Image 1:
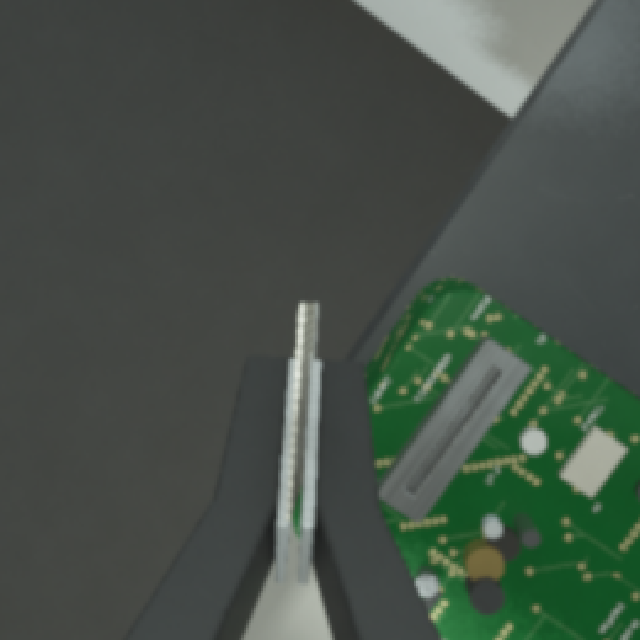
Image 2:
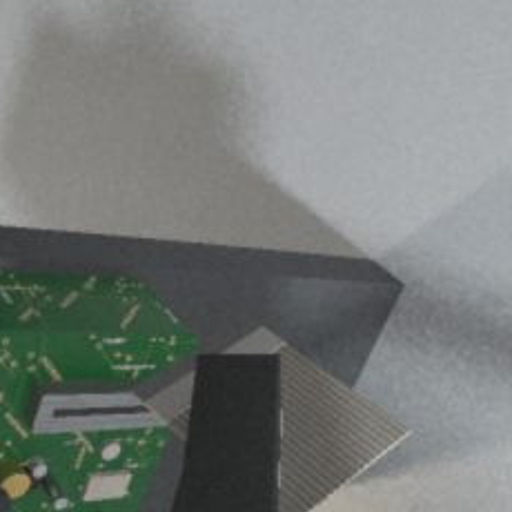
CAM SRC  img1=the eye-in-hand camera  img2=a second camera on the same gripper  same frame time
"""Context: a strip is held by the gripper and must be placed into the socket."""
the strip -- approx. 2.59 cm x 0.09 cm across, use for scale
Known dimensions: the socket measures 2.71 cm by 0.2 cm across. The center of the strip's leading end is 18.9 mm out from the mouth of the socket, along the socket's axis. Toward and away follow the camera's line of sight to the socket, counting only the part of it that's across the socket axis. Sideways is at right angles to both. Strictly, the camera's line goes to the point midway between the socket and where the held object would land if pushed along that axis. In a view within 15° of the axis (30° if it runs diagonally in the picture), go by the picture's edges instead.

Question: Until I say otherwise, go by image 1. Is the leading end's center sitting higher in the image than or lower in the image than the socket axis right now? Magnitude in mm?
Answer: Higher, 13 mm

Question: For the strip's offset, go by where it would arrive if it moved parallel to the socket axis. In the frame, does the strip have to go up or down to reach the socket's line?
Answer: It has to go down in the frame.

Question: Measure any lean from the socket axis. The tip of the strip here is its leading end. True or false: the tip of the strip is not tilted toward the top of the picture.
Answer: True

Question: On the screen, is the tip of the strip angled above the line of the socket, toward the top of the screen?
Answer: No

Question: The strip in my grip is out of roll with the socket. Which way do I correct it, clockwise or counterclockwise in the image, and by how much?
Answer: Clockwise, by 31°.

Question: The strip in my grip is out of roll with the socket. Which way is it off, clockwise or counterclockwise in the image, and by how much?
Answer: Counterclockwise, by 31°.

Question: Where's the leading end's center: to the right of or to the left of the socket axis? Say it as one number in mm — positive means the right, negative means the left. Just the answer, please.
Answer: -25

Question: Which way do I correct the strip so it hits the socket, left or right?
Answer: right

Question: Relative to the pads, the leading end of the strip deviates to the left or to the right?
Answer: Right

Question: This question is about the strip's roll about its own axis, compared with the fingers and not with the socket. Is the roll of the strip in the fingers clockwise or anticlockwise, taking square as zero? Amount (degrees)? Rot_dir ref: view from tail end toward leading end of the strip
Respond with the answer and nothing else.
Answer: 0°
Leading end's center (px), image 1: [311, 384]
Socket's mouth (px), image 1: [453, 432]
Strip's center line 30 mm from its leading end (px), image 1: [299, 404]
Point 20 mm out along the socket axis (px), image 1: [467, 465]
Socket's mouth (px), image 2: [111, 411]
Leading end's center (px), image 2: [191, 353]
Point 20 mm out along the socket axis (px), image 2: [159, 476]
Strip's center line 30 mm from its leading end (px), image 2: [311, 447]
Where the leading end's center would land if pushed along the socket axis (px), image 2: [140, 296]
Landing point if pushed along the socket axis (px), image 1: [313, 361]

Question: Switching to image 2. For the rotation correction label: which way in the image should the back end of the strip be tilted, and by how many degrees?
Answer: Left, 8°

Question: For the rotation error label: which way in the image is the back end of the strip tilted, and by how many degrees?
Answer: Right, 8°
